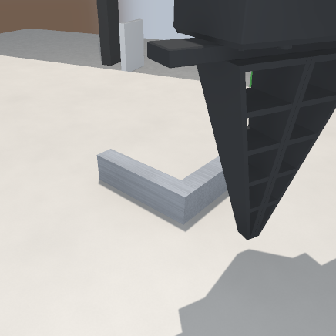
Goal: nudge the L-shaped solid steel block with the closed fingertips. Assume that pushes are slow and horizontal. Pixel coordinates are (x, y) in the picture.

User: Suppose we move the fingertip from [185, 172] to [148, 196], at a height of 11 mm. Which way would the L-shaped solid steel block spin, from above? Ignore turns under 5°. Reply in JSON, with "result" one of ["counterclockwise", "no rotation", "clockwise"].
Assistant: {"result": "no rotation"}
